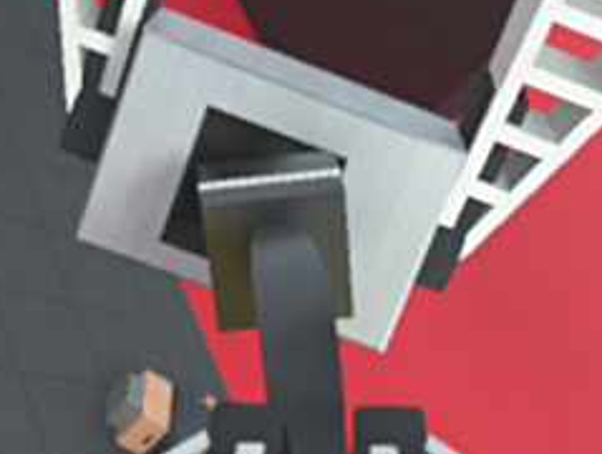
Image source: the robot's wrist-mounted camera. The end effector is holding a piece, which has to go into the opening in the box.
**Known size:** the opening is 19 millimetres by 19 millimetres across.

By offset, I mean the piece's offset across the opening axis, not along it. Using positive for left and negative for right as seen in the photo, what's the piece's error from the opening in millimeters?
-2.9 mm
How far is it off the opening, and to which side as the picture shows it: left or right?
2.9 mm to the right
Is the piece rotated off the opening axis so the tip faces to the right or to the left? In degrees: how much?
Left, 6°
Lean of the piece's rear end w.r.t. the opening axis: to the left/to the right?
Right
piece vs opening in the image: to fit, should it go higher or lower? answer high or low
high
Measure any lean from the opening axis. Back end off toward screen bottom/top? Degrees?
Toward screen bottom, 9°
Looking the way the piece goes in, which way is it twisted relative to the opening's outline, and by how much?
Counterclockwise, 26°
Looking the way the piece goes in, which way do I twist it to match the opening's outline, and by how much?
Clockwise, 26°
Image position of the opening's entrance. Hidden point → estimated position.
(252, 200)
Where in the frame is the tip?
(271, 217)
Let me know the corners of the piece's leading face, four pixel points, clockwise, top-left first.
(201, 165), (329, 151), (338, 267), (216, 280)
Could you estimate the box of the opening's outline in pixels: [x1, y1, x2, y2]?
[167, 113, 339, 284]
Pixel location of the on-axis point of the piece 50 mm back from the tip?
(305, 404)
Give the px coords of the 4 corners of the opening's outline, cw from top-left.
(211, 113), (339, 162), (291, 284), (167, 237)
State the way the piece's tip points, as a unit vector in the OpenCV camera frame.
[-0.11, -0.51, 0.85]
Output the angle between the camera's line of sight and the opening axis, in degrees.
14°
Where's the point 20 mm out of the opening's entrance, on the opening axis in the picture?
(244, 238)
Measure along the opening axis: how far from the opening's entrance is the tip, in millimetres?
Unclear when looking along the axis: probably 2 to 23 mm. A look from the side would help.
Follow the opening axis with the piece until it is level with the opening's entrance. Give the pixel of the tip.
(273, 208)
